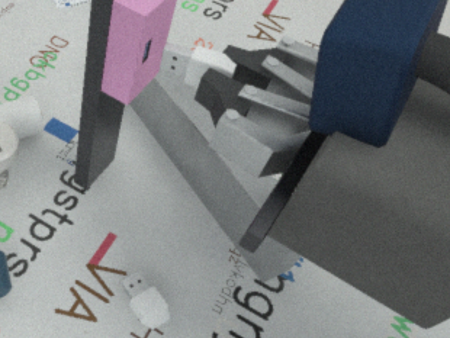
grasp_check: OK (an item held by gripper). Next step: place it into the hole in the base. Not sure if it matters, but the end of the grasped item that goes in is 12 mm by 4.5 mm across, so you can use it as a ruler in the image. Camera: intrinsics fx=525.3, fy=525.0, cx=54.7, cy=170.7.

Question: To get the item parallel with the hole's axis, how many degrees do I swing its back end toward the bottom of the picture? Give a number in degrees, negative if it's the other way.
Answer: 8.6
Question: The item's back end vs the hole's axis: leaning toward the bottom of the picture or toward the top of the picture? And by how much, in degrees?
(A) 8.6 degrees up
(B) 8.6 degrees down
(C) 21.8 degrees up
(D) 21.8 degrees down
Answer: A
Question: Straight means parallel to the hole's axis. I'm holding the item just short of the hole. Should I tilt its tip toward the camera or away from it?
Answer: Away from the camera.
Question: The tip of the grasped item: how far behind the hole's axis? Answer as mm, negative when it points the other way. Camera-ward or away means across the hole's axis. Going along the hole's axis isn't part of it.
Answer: -3.1
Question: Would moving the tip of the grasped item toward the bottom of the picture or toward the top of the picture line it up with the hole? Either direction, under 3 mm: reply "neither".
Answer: neither
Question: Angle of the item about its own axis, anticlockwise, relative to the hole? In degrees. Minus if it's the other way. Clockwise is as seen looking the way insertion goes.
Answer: 2.4
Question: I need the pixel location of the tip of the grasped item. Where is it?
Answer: [163, 55]
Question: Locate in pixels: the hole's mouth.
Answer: [146, 51]
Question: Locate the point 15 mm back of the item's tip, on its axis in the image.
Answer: [196, 66]
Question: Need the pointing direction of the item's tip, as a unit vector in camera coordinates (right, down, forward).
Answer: [-0.89, -0.37, 0.28]
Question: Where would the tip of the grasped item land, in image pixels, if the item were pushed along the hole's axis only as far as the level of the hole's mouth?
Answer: [146, 47]
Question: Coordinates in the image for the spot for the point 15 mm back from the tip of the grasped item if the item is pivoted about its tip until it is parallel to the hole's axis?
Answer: [193, 71]
